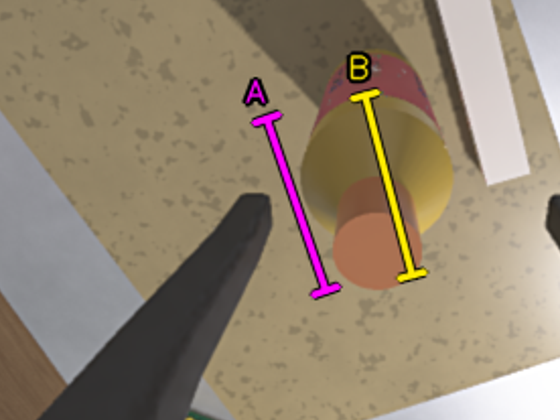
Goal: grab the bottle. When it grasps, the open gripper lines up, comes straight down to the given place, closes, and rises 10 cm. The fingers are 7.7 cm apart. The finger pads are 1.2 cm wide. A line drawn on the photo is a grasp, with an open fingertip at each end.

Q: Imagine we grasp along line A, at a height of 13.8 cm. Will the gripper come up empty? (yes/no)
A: yes
